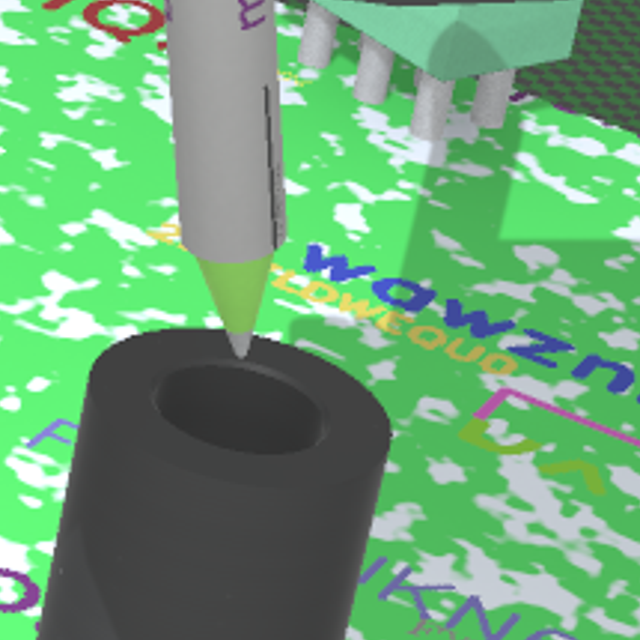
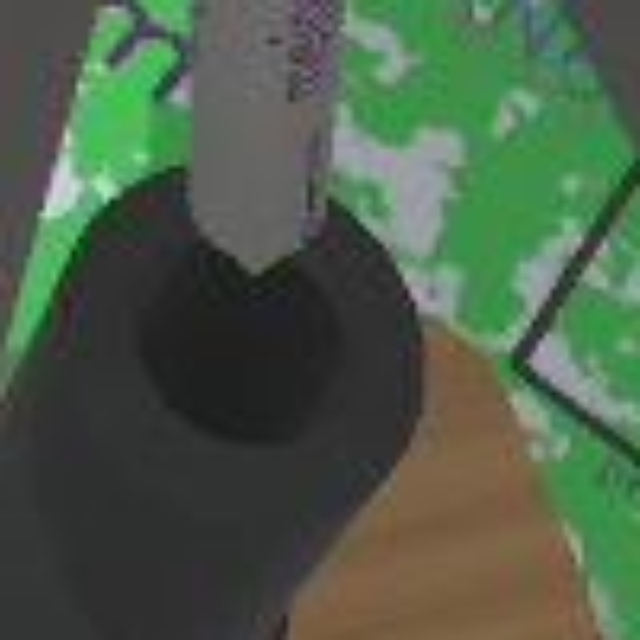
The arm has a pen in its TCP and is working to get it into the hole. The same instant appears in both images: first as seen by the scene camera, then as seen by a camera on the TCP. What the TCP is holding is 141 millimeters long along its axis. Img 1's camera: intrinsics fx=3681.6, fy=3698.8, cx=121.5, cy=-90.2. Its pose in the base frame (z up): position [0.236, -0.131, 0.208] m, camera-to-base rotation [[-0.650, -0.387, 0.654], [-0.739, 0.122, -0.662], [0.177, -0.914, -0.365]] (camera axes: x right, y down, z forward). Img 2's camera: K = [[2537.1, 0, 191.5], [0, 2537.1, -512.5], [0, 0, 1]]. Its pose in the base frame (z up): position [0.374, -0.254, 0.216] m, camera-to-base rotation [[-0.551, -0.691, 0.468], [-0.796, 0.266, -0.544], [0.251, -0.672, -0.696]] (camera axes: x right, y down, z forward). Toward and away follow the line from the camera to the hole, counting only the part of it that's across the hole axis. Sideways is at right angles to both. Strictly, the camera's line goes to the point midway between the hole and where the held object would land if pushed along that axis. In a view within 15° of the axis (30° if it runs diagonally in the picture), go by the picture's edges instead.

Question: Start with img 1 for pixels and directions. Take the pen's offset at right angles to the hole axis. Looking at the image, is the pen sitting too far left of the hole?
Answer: Yes
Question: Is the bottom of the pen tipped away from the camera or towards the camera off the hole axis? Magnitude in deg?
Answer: 7.8 degrees away
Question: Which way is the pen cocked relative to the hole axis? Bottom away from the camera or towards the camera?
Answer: away
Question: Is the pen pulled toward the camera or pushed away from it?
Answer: pushed
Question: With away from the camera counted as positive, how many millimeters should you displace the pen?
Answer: -3.1 mm
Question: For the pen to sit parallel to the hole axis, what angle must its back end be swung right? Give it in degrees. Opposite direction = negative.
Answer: 13.1
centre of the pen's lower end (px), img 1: (241, 354)
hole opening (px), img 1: (240, 405)
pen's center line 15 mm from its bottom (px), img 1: (231, 199)
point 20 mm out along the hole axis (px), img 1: (287, 188)
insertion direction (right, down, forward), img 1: [-0.18, 0.91, 0.37]
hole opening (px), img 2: (244, 335)
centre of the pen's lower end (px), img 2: (255, 269)
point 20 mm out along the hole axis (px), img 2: (331, 190)
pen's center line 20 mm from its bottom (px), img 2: (260, 135)
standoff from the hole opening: 3.0 mm
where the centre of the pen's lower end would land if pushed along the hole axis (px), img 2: (243, 289)
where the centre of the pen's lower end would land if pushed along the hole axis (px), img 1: (234, 385)
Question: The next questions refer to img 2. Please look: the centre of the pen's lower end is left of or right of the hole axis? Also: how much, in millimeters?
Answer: 1.6 mm left
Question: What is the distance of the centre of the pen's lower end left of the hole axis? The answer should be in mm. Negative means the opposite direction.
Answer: 1.6
